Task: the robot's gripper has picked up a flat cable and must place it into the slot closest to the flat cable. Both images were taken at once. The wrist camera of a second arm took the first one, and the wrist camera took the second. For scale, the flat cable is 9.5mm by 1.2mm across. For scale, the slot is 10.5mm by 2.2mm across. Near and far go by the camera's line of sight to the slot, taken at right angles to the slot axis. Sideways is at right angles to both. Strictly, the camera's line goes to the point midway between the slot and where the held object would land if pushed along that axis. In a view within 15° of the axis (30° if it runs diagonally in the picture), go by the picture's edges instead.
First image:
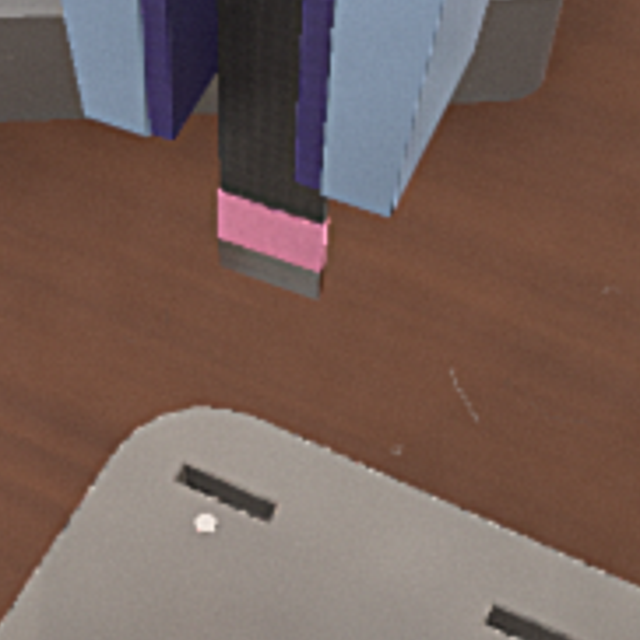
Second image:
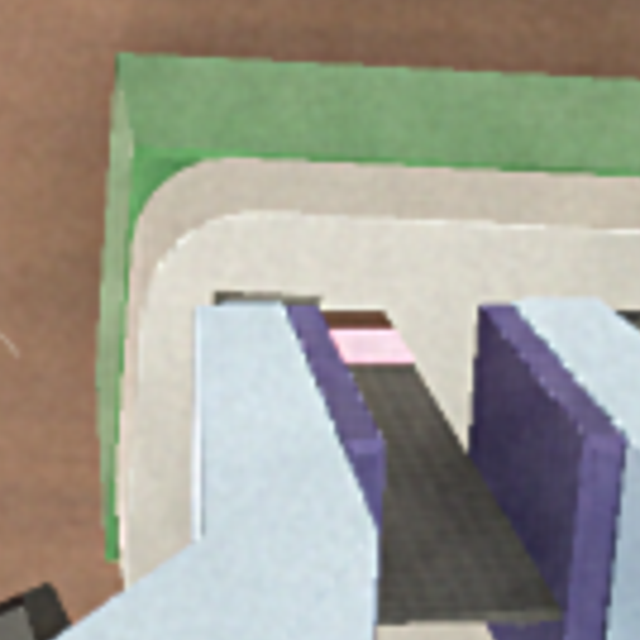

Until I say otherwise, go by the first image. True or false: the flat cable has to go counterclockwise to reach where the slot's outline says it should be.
False.

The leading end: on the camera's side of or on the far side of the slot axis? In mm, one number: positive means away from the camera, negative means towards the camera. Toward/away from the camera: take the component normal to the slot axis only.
8

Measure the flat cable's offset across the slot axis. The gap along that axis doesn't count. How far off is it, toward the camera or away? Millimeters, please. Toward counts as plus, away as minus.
-8 mm

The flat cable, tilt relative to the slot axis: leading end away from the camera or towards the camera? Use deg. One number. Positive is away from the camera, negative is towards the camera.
0
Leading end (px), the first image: x=270, y=278
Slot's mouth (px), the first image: x=225, y=491
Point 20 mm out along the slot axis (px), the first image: x=224, y=381
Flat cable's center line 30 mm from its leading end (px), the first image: x=278, y=26
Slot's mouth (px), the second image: x=267, y=305
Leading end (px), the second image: x=322, y=317
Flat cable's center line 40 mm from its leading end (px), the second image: x=461, y=604
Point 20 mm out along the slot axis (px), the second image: x=301, y=390
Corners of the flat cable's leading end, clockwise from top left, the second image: x=262, y=311, x=383, y=309, x=382, y=323, x=262, y=325
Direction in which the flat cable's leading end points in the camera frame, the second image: [-0.01, -0.28, 0.96]
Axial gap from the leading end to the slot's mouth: 25 mm
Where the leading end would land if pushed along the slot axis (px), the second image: x=276, y=220
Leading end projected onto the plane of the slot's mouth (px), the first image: x=265, y=427
